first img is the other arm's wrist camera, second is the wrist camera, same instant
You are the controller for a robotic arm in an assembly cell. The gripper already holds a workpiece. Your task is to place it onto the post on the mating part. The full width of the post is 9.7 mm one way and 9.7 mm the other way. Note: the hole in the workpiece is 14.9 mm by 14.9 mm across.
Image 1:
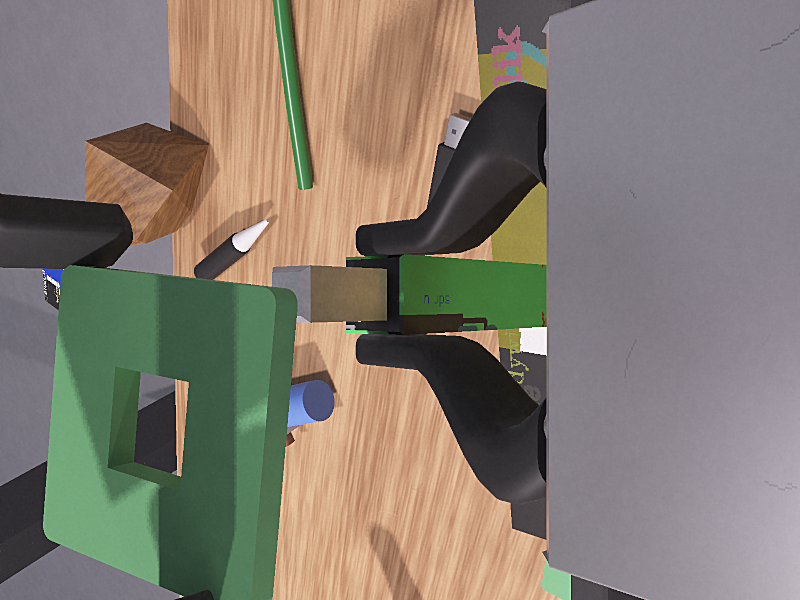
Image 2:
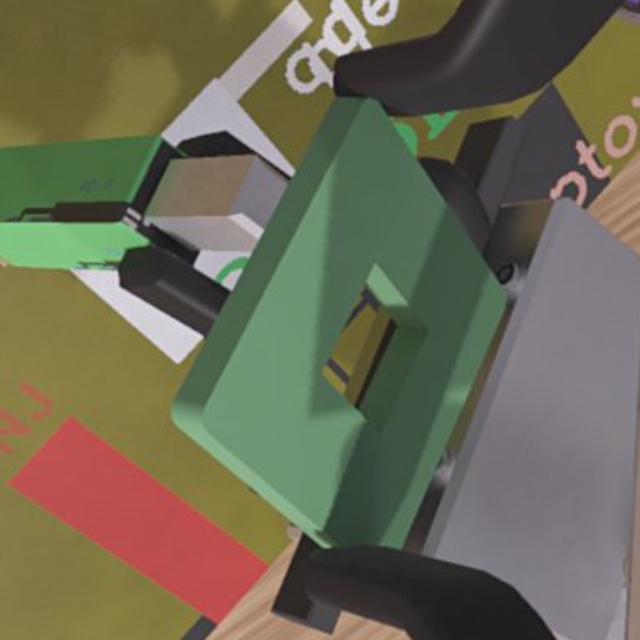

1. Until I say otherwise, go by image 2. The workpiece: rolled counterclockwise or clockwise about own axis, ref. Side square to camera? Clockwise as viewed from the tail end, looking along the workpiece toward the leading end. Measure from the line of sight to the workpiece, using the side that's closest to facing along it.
Clockwise
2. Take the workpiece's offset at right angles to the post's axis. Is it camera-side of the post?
Yes.
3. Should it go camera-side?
No.
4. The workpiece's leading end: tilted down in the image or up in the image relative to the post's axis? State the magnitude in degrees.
4 degrees up
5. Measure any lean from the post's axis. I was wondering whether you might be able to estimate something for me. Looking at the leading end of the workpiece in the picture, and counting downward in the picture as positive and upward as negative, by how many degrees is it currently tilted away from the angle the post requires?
-4°
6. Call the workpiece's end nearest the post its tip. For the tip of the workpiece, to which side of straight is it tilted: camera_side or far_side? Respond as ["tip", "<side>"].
["tip", "camera_side"]
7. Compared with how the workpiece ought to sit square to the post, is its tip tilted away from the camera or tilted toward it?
Toward it
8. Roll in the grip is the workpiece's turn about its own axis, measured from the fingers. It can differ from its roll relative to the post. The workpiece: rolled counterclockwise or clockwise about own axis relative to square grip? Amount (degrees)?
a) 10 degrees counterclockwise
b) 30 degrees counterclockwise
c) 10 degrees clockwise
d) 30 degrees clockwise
d
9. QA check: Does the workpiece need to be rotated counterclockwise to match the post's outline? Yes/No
Yes
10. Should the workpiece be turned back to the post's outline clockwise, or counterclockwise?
counterclockwise
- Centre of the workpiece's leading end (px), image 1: (172, 422)
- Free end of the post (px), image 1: (286, 294)
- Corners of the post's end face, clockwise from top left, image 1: (272, 272), (301, 271), (301, 316), (272, 315)
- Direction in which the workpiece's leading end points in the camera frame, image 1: [0.50, 0.01, 0.86]
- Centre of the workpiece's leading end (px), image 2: (346, 345)
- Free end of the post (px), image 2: (271, 204)
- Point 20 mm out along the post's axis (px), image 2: (374, 202)
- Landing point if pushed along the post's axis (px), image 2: (225, 332)
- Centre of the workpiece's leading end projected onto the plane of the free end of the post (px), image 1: (293, 404)
